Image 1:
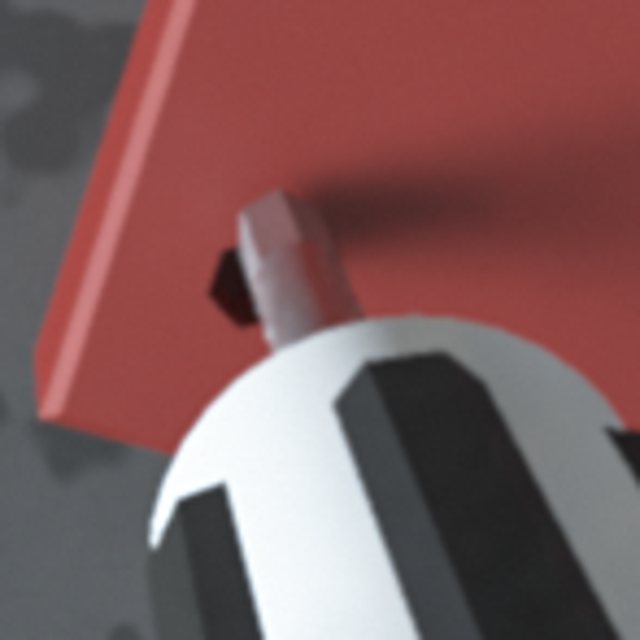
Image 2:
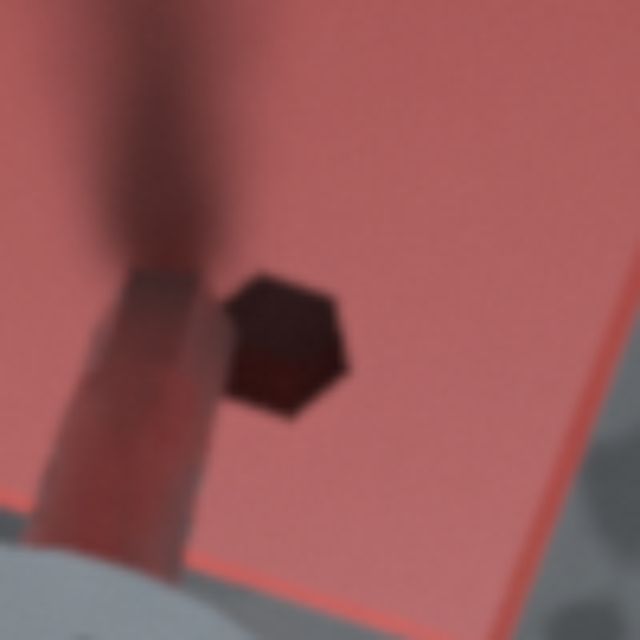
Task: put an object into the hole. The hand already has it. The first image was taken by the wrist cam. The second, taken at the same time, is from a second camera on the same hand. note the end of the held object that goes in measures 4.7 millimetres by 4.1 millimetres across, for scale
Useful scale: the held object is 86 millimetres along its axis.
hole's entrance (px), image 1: [254, 284]
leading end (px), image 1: [278, 228]
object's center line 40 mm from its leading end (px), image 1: [388, 514]
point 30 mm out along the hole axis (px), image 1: [324, 491]
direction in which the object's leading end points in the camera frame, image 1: [-0.03, -0.26, 0.97]
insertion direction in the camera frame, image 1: [-0.03, -0.26, 0.97]
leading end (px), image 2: [166, 326]
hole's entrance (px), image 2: [275, 346]
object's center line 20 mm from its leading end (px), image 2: [103, 550]
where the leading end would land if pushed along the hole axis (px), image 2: [169, 313]
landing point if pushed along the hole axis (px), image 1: [275, 221]
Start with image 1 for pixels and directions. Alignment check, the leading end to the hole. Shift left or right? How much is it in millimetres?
left, 2.2 mm
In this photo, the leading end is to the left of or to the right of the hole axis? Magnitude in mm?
right, 2.2 mm
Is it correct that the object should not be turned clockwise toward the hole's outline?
No
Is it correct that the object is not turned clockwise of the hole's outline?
Yes
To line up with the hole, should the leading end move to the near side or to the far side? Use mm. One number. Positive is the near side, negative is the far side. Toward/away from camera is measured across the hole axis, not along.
-3.0
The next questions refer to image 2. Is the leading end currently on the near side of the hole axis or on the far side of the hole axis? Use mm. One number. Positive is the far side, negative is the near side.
-0.3
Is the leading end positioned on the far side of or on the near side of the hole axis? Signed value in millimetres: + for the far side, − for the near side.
-0.3
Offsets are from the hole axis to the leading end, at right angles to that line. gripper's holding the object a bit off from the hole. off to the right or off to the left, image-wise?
to the left
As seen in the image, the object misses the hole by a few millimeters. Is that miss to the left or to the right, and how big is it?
To the left, 3.7 mm
